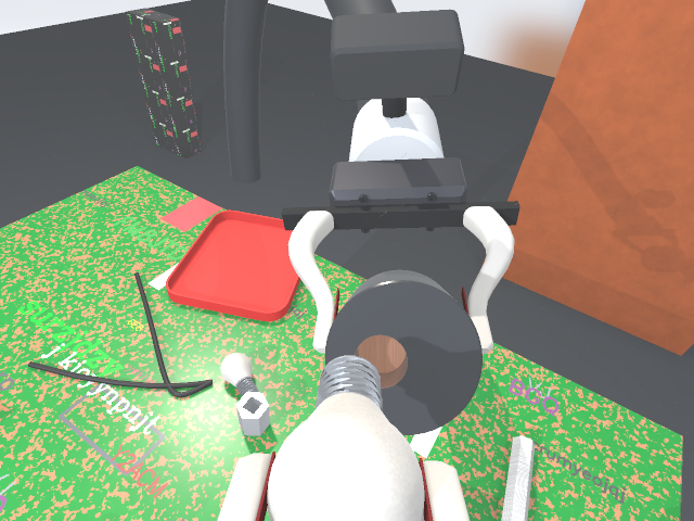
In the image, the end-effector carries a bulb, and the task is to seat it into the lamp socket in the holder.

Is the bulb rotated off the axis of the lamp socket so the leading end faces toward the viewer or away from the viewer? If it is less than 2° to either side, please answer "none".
Toward
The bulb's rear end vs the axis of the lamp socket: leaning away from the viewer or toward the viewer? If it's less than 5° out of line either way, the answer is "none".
Away
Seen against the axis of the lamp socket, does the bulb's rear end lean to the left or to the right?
Right
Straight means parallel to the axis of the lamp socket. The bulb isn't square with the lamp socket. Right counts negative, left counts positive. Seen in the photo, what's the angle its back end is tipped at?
-7°
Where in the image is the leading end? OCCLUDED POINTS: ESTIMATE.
(350, 379)
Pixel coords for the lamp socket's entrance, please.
(380, 361)
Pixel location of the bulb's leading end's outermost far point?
(344, 402)
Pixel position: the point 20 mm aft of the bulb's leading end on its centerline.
(348, 431)
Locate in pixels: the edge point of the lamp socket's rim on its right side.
(407, 367)
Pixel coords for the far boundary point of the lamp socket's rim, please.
(375, 387)
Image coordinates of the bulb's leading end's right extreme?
(377, 384)
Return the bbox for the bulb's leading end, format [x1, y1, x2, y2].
[322, 355, 377, 402]
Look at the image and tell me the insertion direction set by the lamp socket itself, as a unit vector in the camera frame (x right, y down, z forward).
[0.10, -0.04, 0.99]
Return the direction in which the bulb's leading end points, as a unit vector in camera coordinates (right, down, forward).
[0.02, -0.34, 0.94]
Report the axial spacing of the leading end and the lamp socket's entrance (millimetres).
23.5
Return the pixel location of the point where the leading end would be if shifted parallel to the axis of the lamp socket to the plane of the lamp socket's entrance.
(357, 357)
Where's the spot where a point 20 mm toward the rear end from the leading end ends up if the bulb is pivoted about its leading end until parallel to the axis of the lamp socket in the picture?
(341, 407)
